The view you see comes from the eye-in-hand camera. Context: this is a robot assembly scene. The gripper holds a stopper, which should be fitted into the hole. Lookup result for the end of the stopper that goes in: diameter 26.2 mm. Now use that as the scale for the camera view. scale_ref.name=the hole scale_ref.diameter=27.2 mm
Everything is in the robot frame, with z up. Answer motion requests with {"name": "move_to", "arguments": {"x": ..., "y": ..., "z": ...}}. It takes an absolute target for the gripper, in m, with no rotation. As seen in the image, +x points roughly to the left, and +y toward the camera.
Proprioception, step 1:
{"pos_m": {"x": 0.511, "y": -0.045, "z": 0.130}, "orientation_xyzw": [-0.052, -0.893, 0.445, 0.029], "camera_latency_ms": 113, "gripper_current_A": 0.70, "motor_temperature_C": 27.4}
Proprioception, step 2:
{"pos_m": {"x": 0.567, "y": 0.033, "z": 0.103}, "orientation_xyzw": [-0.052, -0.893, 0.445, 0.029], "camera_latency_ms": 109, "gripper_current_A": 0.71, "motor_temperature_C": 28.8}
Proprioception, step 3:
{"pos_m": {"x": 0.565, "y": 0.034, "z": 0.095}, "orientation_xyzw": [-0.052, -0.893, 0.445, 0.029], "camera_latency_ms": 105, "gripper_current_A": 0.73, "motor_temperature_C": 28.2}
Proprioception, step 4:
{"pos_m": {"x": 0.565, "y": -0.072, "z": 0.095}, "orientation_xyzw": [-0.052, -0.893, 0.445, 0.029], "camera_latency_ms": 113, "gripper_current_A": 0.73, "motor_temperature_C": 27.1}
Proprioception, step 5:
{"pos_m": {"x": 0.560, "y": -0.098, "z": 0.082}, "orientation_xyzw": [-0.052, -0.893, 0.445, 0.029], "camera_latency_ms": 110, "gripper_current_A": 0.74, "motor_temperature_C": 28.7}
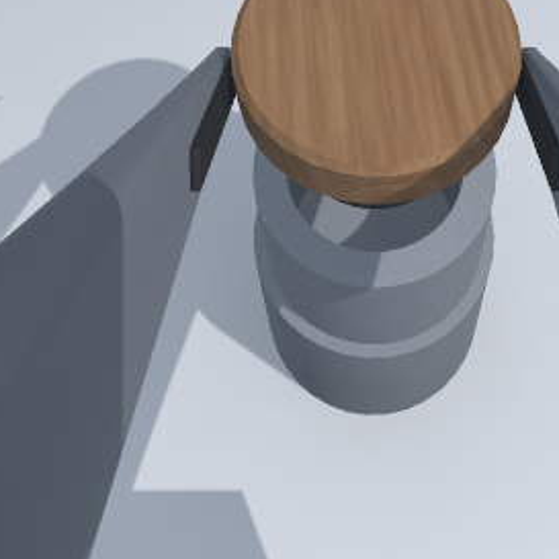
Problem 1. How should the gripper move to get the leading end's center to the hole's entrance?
{"name": "move_to", "arguments": {"x": 0.560, "y": -0.098, "z": 0.071}}
